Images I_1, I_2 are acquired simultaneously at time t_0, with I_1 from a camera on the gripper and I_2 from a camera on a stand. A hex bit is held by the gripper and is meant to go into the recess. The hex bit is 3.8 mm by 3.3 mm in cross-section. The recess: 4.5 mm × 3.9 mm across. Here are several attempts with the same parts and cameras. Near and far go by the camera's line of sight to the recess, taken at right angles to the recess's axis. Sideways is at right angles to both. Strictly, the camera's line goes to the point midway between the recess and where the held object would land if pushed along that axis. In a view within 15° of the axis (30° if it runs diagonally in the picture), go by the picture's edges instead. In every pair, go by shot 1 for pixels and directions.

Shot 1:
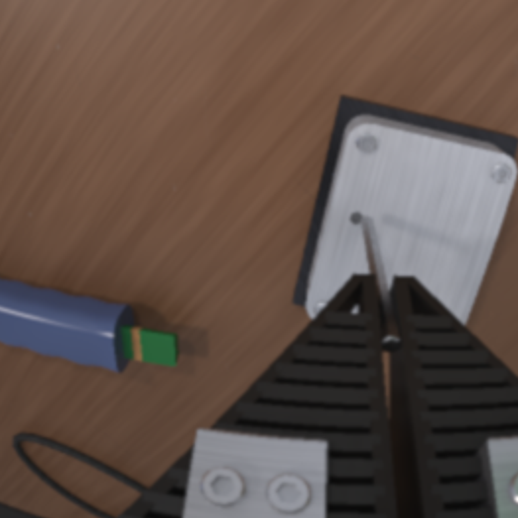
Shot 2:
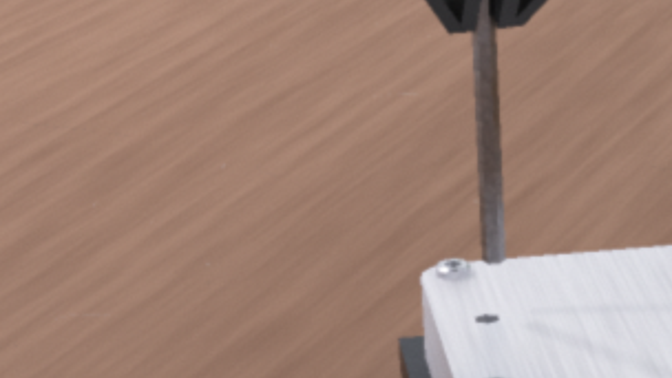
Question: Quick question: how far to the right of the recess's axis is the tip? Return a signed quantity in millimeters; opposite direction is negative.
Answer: 2.8
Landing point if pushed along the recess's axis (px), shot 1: (365,210)

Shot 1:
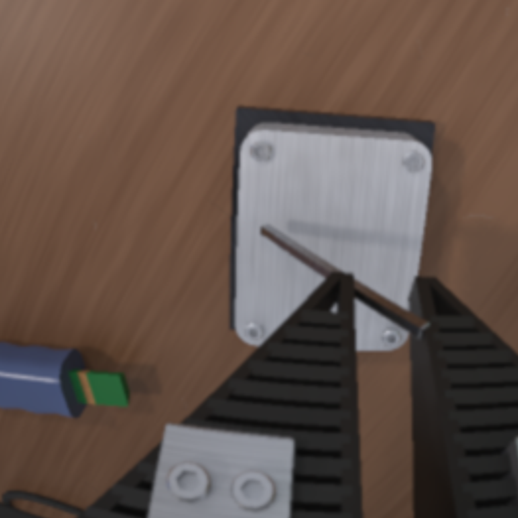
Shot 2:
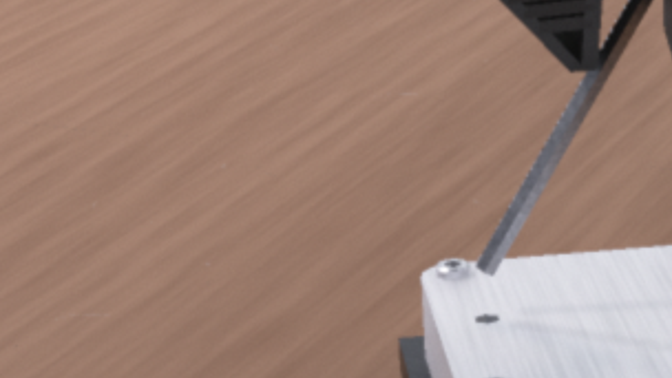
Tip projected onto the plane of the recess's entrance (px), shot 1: (268,221)

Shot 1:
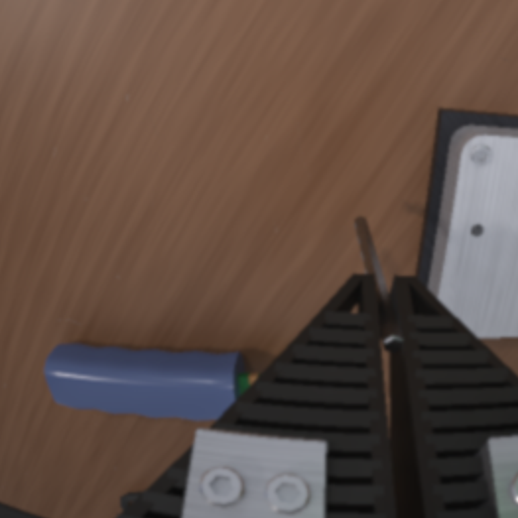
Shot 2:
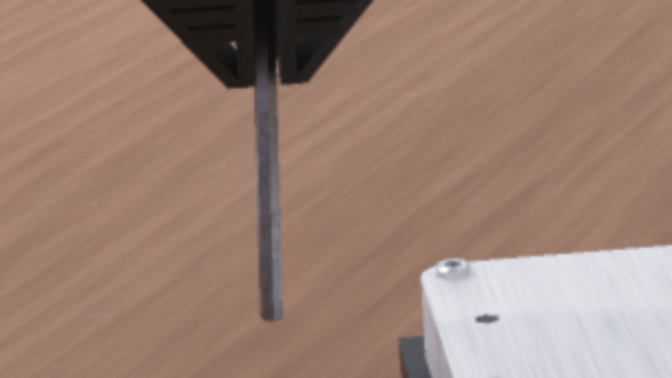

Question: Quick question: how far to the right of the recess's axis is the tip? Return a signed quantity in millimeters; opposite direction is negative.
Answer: -29.3
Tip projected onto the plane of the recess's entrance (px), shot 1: (359,218)

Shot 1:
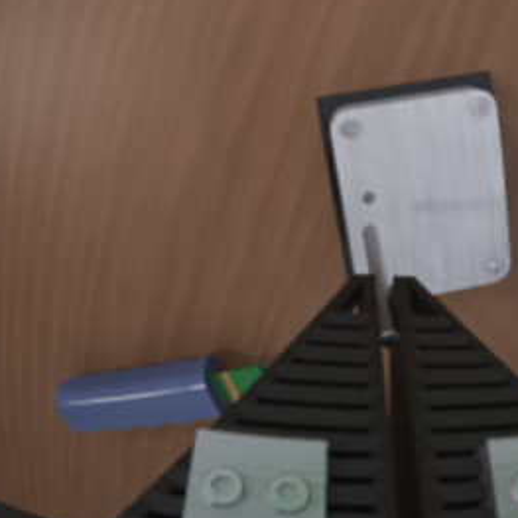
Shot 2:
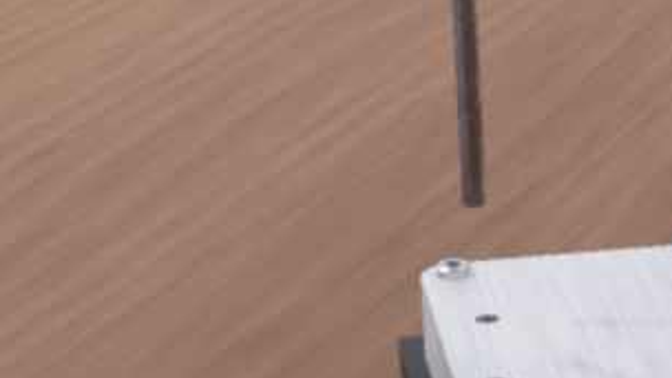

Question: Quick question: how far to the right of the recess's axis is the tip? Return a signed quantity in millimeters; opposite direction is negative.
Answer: -1.7
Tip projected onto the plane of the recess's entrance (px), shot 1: (365,207)
